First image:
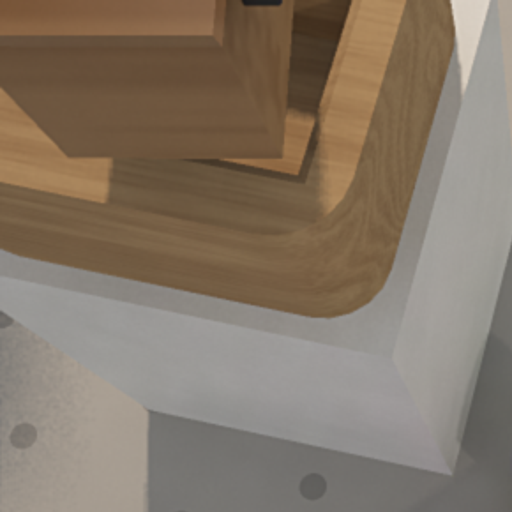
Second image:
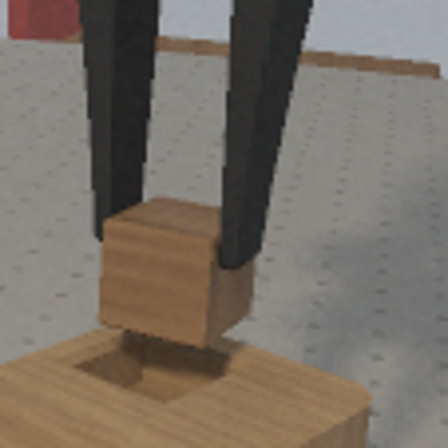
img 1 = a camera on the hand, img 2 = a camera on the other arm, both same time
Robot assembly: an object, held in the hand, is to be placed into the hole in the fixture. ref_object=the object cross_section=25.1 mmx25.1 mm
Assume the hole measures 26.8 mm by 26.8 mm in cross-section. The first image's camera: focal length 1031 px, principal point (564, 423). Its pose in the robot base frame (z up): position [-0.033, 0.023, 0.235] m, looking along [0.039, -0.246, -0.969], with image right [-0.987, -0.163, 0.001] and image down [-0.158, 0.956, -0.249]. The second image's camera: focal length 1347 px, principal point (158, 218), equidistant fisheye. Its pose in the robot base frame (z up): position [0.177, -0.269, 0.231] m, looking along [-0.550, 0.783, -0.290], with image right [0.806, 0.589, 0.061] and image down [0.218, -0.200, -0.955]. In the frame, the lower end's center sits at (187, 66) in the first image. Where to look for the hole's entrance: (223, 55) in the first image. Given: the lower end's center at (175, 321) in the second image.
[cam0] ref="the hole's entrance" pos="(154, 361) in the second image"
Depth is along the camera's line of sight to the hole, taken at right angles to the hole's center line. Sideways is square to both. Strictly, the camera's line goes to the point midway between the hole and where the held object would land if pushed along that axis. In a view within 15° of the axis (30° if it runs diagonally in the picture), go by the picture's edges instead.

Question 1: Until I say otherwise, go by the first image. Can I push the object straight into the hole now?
Not yet. Roll the object 12° clockwise, as seen from its top. Move the object 4.5 mm right and 5.0 mm away from the camera. Then guide it straight in.
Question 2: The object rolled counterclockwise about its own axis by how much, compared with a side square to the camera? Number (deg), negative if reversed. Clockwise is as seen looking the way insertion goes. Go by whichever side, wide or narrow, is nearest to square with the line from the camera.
-33
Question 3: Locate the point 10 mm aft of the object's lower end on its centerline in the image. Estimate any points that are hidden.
(155, 15)
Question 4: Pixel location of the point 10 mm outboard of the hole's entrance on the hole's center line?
(196, 6)
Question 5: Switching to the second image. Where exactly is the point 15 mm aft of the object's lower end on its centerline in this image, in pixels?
(180, 255)
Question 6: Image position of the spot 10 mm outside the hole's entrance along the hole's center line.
(157, 318)
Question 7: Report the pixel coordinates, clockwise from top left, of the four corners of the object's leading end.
(102, 324), (152, 295), (246, 317), (201, 349)
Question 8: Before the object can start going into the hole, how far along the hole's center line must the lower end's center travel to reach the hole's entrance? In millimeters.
7.6 mm
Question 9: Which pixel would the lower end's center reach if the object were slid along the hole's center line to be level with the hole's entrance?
(173, 353)
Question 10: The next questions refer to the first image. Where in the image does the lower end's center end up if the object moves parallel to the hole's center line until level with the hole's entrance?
(208, 101)
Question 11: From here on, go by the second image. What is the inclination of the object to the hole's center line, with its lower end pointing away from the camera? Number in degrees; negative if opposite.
-1
